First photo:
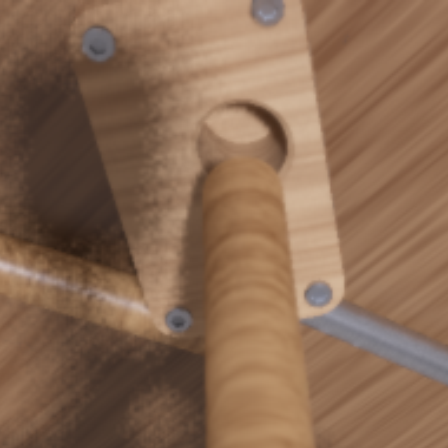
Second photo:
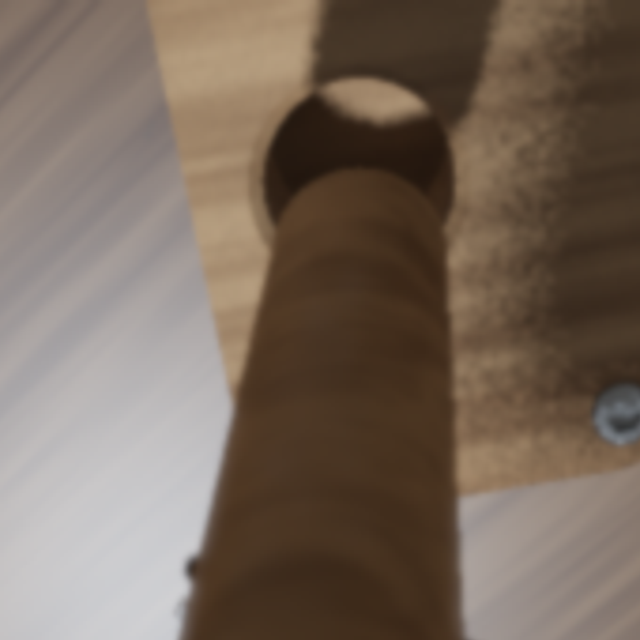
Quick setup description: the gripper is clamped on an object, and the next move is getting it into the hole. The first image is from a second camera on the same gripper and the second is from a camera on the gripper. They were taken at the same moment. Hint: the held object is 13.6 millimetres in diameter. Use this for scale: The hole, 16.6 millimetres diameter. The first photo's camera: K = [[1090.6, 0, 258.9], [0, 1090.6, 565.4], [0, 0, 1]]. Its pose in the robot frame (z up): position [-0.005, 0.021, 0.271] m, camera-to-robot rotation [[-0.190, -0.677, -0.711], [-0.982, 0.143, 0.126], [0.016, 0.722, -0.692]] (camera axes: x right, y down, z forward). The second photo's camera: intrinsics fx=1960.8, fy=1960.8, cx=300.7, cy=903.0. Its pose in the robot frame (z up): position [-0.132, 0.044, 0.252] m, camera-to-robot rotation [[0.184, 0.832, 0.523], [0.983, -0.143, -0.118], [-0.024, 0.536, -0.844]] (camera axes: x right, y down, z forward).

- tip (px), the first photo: (243, 195)
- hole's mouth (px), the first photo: (242, 150)
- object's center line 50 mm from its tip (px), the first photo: (255, 369)
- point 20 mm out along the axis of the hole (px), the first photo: (243, 205)
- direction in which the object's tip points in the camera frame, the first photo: [-0.04, -0.71, 0.70]
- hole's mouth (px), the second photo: (359, 185)
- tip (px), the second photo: (359, 260)
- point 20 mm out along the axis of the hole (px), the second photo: (359, 245)
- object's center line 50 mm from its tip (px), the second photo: (336, 504)
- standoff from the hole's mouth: 19.3 mm
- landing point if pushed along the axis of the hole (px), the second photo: (359, 202)
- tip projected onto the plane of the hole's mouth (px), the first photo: (242, 143)
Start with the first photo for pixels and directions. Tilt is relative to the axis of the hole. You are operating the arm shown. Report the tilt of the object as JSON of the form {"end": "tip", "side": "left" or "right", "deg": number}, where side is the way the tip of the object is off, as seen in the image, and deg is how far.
{"end": "tip", "side": "left", "deg": 2}
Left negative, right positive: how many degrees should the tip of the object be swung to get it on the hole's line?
2°
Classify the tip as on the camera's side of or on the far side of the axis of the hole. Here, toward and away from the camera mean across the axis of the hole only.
camera's side
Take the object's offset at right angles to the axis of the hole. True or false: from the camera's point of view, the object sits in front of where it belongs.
True
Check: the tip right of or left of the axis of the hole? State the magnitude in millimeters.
0.0 mm
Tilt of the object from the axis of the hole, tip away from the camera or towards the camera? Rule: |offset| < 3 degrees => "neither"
neither
